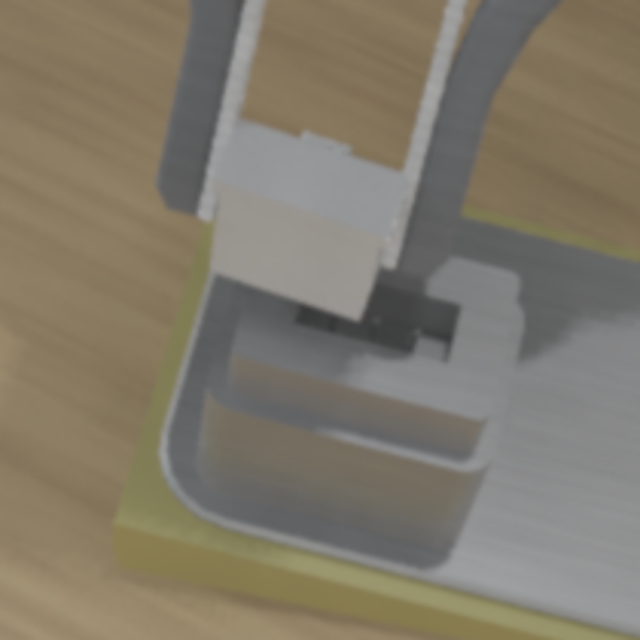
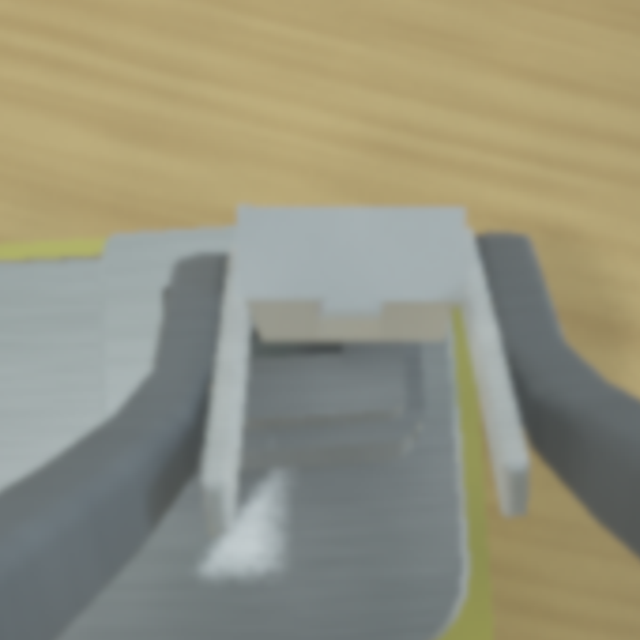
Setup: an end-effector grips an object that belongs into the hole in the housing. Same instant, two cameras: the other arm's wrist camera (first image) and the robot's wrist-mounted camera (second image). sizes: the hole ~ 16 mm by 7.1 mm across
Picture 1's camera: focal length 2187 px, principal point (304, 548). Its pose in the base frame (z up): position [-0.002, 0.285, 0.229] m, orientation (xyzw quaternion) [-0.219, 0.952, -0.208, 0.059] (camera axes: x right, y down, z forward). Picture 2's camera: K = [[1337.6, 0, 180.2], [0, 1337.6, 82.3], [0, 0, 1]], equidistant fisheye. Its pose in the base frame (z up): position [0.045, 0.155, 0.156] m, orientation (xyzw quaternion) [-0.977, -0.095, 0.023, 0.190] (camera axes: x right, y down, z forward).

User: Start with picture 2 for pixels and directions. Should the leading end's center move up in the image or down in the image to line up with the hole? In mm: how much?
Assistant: 0.2 mm down
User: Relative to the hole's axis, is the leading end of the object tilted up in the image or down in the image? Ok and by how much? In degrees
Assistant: 1 degree down
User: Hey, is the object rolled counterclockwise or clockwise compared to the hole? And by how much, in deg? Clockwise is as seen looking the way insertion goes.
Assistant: 4 degrees clockwise
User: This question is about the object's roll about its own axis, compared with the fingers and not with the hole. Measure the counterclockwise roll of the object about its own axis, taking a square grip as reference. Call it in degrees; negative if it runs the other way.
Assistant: -4
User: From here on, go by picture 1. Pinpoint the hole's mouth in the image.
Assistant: (378, 313)
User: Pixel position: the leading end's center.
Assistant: (294, 269)
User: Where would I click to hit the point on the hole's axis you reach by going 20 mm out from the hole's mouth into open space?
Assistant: (407, 208)
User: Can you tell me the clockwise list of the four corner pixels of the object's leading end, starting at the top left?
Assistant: (231, 217), (378, 267), (358, 322), (209, 272)
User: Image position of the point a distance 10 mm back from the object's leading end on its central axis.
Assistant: (304, 217)
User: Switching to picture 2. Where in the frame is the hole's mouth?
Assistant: (251, 320)
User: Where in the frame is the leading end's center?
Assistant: (353, 303)
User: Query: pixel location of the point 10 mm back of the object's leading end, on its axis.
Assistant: (351, 275)
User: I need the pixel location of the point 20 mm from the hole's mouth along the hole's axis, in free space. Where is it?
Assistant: (227, 267)
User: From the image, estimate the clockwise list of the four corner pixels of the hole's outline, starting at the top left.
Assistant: (162, 287), (338, 276), (342, 353), (163, 363)
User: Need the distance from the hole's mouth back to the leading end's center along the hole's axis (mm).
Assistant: 4.1
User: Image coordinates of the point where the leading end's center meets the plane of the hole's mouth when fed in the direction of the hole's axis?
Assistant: (354, 313)
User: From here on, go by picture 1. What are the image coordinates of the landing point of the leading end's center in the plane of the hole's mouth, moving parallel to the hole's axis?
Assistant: (290, 290)
